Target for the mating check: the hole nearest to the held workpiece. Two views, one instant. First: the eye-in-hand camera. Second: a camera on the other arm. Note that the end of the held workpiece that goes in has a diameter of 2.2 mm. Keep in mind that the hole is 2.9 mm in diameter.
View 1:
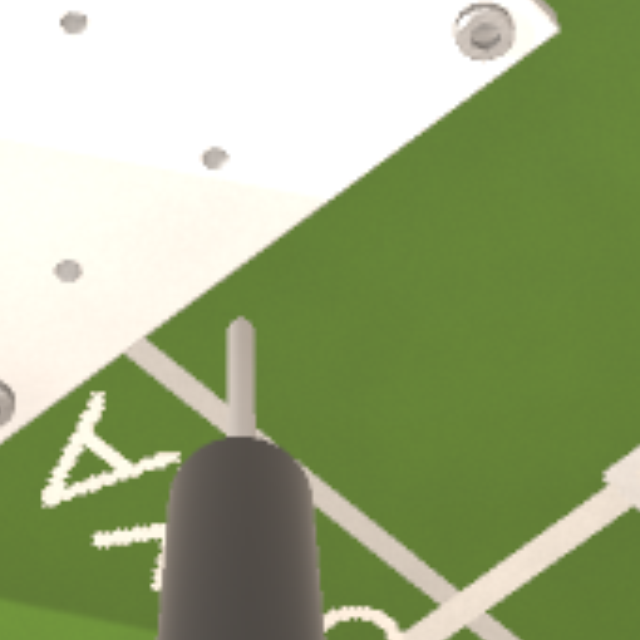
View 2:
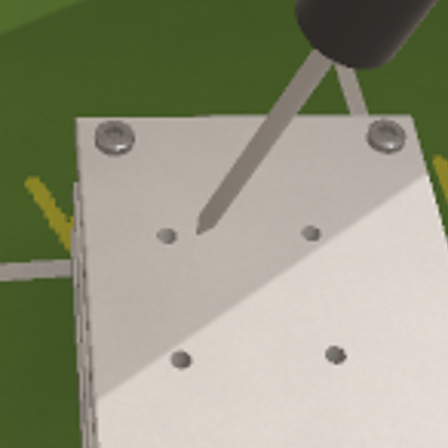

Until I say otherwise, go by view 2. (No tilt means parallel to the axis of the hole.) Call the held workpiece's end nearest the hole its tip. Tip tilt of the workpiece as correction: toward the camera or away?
As correction, the tip should be tilted 8.2° toward the camera.
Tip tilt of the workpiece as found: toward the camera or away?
As found, the tip is tilted 8.2° away from the camera.
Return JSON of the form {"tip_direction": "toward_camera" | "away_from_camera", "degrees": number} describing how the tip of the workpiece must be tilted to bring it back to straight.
{"tip_direction": "toward_camera", "degrees": 8.2}
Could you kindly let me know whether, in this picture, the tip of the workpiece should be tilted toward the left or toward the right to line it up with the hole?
The tip should be tilted toward the right.
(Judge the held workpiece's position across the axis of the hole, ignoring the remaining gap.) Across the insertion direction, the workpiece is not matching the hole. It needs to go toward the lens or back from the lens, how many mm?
Back from the lens, 2.8 mm.
